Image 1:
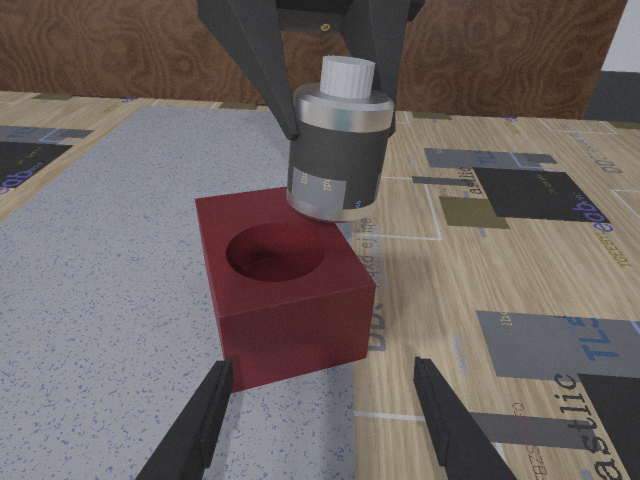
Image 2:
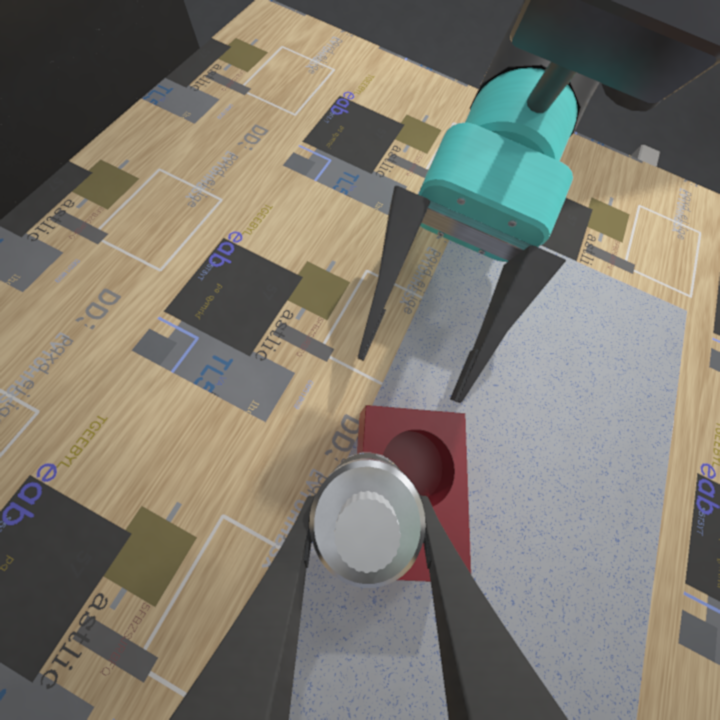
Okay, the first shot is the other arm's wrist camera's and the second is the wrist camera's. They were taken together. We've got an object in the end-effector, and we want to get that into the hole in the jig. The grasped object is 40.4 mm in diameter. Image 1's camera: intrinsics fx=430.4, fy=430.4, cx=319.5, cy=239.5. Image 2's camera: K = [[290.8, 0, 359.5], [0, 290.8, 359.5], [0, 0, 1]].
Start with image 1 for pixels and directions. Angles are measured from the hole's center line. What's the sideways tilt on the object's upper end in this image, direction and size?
Right, 5°
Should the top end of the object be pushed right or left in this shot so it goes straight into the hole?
Left.
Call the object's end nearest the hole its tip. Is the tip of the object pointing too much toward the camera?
Yes
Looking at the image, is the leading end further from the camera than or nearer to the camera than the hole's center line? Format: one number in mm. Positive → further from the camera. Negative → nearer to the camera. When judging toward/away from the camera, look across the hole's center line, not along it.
22
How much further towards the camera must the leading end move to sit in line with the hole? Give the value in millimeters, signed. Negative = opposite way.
22
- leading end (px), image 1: (330, 204)
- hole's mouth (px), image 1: (276, 249)
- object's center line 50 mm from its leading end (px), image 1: (345, 90)
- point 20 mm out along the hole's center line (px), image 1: (274, 209)
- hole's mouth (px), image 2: (418, 467)
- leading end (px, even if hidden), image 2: (367, 493)
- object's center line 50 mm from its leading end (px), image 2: (367, 523)
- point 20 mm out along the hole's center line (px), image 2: (429, 470)
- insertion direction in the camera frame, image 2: [-0.08, 0.29, 0.95]
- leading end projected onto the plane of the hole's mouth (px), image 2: (365, 491)
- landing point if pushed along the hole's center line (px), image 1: (329, 222)
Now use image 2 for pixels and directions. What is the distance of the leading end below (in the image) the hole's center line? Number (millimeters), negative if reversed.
12
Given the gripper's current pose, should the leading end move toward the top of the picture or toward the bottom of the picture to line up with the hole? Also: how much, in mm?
up, 12 mm
